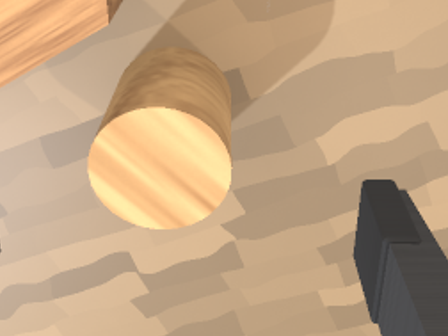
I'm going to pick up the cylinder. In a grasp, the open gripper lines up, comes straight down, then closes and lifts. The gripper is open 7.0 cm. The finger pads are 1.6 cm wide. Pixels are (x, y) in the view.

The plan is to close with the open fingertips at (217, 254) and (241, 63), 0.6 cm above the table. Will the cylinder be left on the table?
Yes.
